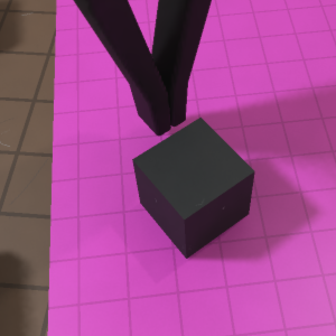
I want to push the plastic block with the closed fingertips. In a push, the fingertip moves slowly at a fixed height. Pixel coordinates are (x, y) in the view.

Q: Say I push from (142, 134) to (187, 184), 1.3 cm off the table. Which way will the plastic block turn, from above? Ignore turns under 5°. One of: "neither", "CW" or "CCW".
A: neither
